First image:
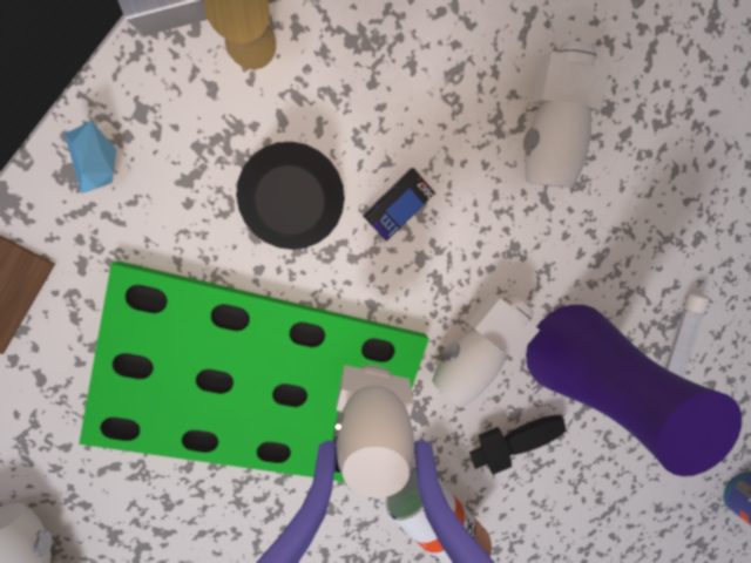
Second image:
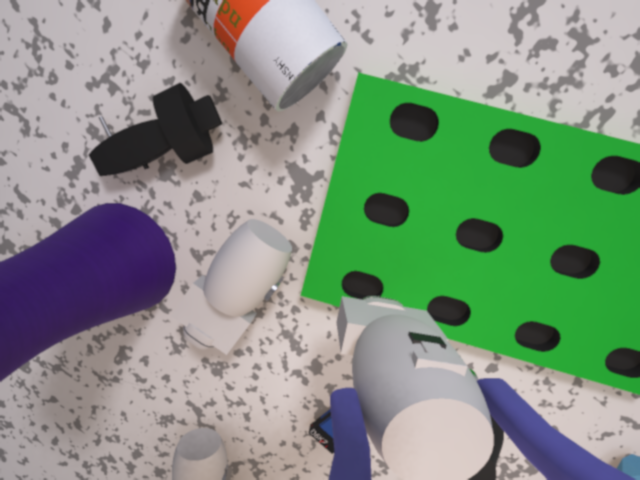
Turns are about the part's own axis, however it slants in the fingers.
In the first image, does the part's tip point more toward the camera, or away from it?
away
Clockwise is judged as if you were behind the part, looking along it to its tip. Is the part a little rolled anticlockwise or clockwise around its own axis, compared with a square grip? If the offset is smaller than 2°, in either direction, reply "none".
clockwise
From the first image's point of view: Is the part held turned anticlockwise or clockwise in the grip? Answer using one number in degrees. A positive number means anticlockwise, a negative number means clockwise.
-14
